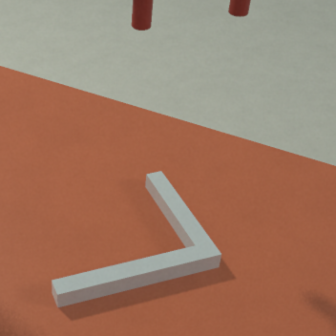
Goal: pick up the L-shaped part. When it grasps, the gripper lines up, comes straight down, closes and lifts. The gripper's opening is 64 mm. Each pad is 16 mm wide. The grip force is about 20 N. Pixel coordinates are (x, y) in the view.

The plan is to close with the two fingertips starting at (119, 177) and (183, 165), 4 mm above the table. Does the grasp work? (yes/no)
no
